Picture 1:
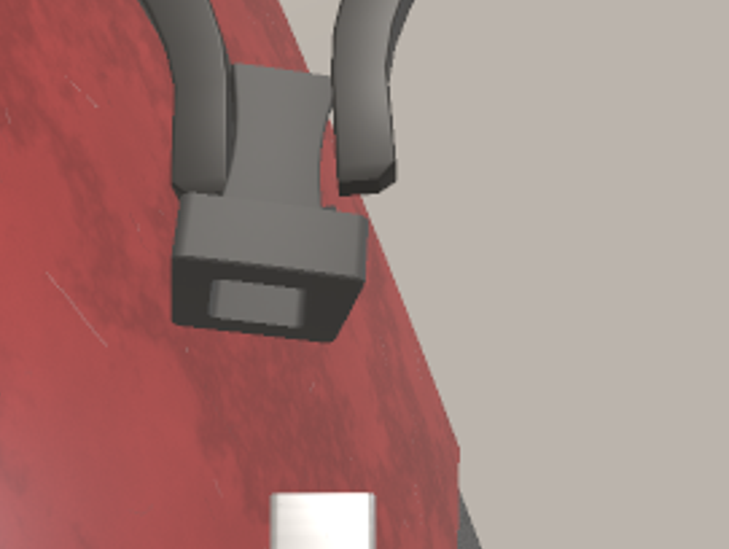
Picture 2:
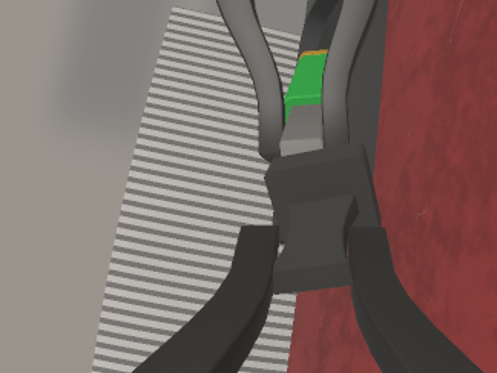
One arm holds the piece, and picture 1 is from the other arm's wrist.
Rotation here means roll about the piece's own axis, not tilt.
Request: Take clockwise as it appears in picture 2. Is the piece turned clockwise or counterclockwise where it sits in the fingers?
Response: Counterclockwise

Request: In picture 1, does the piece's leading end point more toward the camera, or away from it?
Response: Toward

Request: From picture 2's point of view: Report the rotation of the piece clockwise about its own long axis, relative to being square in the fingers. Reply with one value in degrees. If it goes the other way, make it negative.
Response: -15
